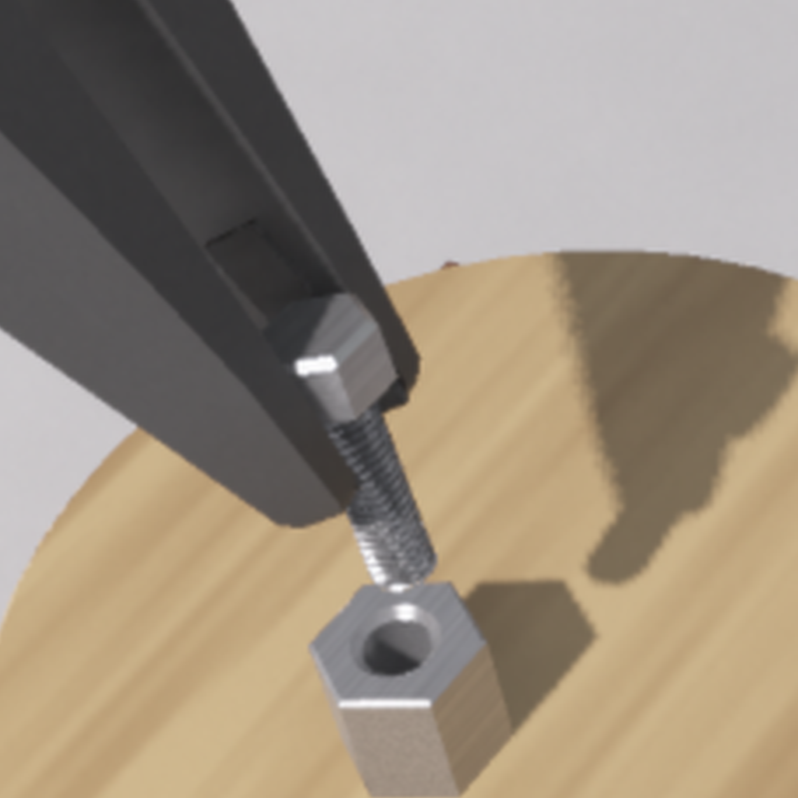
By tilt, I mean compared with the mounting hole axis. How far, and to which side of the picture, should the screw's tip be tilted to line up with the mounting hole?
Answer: 3° to the left
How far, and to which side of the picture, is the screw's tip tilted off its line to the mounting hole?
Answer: 3° to the right
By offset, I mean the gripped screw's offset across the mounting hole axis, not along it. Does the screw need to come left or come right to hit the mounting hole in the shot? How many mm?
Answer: Left, 2.7 mm
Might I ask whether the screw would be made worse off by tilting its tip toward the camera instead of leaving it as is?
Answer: Yes
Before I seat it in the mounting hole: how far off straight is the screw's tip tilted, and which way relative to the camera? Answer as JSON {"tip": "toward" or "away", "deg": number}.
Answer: {"tip": "toward", "deg": 7}
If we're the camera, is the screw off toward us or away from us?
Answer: toward us
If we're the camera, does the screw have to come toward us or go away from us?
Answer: away from us
